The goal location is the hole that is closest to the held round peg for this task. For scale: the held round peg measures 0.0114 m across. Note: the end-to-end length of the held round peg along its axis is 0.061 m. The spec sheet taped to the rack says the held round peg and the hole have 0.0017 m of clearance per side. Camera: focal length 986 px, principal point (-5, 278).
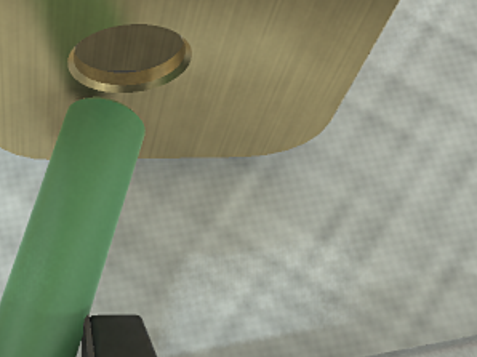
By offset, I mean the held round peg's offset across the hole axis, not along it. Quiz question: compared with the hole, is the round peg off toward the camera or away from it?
Away from it
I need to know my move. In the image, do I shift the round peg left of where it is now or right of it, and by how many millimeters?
Right of it, 3 mm
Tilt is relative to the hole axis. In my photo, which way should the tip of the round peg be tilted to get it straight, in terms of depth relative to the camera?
Toward the camera
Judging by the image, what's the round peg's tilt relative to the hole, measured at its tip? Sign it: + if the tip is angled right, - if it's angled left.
17°
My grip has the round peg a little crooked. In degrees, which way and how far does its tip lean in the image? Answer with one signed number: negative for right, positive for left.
-17°
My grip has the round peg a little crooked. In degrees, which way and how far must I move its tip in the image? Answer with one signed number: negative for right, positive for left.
17°
